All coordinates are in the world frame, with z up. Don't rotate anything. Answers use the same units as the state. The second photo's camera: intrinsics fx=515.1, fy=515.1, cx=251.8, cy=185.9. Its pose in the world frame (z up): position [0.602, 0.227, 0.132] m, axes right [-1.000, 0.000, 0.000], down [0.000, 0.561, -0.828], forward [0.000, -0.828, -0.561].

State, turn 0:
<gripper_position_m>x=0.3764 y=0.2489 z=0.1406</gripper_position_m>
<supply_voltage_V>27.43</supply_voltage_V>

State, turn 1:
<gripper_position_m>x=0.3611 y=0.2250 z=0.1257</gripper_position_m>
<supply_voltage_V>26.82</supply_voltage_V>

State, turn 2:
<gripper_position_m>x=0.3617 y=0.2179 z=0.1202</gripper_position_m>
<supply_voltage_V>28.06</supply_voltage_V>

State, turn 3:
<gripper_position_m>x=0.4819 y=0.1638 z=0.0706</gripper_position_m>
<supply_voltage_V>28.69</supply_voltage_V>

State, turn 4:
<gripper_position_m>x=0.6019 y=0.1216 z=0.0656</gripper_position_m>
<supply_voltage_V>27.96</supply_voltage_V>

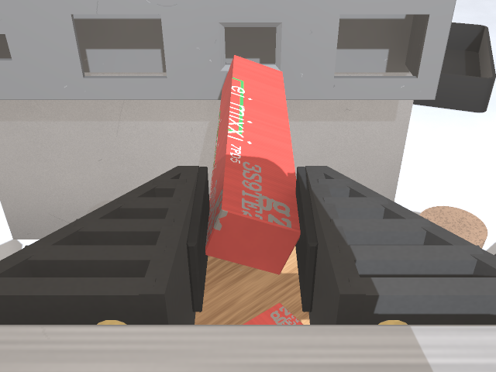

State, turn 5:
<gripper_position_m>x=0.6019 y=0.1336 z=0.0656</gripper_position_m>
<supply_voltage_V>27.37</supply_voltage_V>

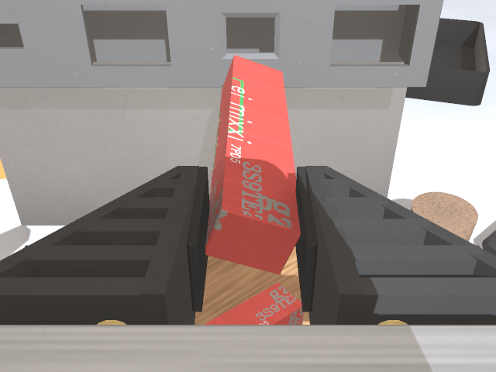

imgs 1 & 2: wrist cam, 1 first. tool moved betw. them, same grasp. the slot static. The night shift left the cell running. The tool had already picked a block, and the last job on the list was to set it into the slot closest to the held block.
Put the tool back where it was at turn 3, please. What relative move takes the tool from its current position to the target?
x=-0.1200 y=0.0302 z=0.0050
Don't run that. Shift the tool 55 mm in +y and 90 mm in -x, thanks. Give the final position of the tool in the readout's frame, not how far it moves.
x=0.5119 y=0.1886 z=0.0656
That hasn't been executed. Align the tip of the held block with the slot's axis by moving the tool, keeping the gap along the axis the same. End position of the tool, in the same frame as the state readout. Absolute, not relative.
x=0.6025 y=0.1336 z=0.0715
